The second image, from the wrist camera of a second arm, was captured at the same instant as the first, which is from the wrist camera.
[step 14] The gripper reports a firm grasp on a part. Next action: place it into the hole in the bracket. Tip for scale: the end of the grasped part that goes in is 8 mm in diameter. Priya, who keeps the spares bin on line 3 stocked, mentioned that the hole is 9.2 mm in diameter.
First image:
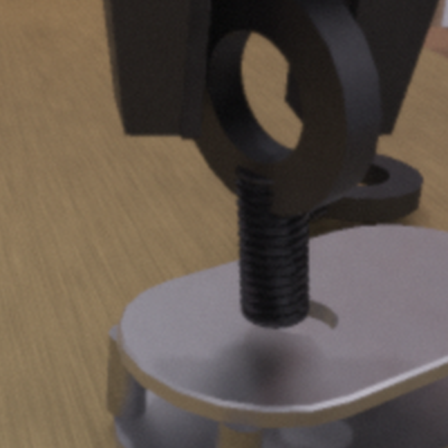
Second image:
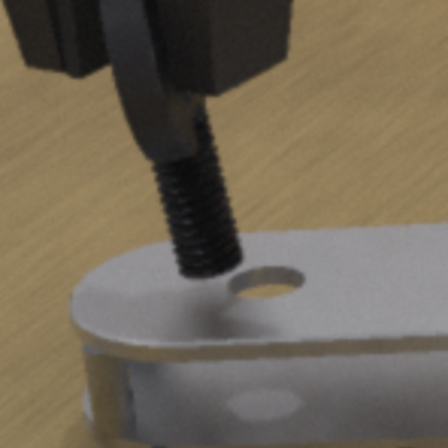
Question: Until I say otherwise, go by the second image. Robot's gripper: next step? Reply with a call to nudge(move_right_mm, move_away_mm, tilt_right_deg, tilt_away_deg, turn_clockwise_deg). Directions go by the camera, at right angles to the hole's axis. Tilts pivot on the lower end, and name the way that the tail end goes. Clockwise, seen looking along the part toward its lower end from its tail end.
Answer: nudge(6.0, 0.6, 7, -2, 0)
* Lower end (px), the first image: (274, 311)
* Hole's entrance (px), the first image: (299, 315)
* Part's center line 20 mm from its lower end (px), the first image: (271, 154)
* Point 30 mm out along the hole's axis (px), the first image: (327, 75)
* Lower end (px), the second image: (212, 266)
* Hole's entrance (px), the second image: (265, 282)
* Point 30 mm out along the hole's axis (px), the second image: (238, 34)
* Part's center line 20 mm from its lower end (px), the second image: (170, 104)
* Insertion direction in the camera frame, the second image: [0.08, 0.89, 0.45]
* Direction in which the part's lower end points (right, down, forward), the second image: [0.21, 0.89, 0.41]
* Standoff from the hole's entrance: 3.0 mm
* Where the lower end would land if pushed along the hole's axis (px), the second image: (215, 290)
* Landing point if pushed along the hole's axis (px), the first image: (272, 333)
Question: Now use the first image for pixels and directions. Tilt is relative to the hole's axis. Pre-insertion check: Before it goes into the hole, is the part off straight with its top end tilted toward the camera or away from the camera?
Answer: Its top end is tilted 5° toward the camera.
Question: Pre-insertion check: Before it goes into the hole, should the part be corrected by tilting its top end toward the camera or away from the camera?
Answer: Its top end should be tilted 5° away from the camera.
